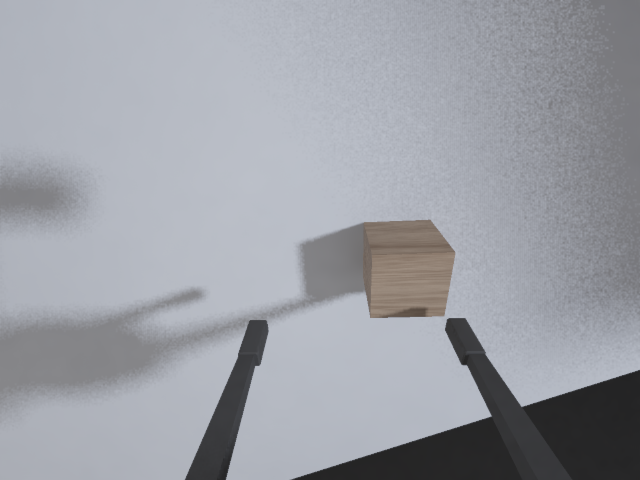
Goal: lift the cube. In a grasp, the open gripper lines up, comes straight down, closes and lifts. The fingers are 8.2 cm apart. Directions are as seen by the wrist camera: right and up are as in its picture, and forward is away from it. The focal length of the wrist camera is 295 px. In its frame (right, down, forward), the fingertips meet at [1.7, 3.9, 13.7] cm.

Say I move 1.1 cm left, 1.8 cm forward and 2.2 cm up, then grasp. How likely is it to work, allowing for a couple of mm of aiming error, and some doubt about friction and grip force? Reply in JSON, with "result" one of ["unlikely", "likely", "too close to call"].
{"result": "unlikely"}

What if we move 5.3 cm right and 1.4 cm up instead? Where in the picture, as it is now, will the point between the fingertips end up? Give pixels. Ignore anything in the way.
[470, 295]

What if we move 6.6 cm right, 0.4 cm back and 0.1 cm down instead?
[501, 329]
